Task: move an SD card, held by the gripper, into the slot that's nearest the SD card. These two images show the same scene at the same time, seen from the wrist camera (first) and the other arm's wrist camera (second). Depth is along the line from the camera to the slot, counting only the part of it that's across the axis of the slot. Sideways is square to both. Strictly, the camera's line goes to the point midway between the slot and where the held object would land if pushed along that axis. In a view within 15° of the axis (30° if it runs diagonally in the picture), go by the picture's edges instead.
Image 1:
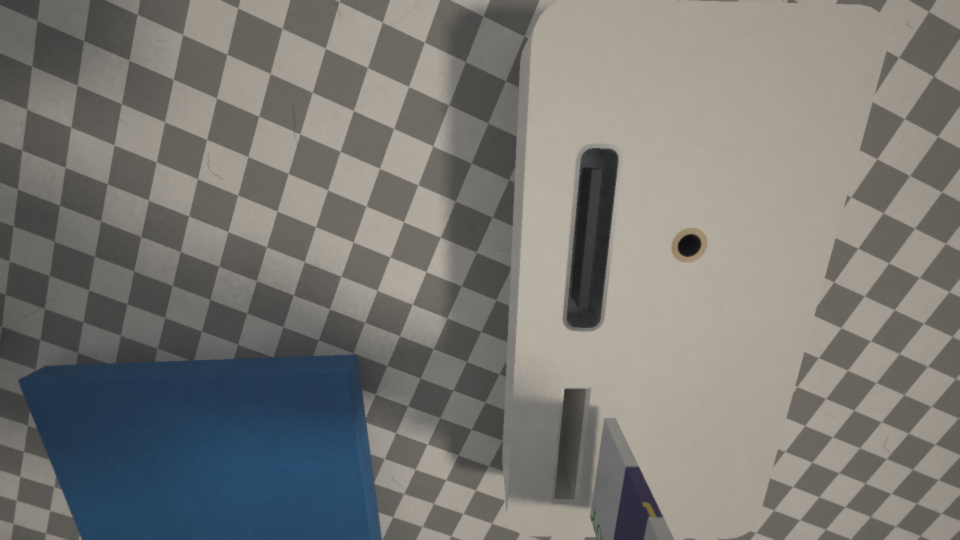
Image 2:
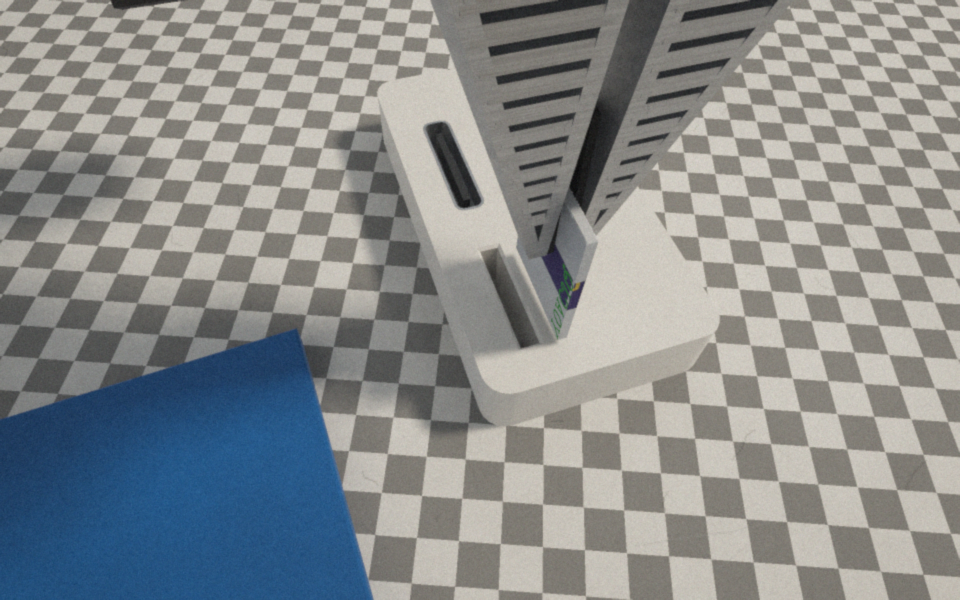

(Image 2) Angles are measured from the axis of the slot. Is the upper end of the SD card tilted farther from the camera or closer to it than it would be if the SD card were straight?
closer

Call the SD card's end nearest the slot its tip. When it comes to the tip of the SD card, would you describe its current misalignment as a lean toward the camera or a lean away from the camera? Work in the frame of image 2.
Away

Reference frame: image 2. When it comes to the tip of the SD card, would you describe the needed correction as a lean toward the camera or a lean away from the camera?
Toward

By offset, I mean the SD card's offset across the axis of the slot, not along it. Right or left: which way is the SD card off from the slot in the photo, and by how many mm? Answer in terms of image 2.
Right, 6.5 mm

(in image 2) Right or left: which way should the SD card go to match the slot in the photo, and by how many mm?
Left, 6.5 mm
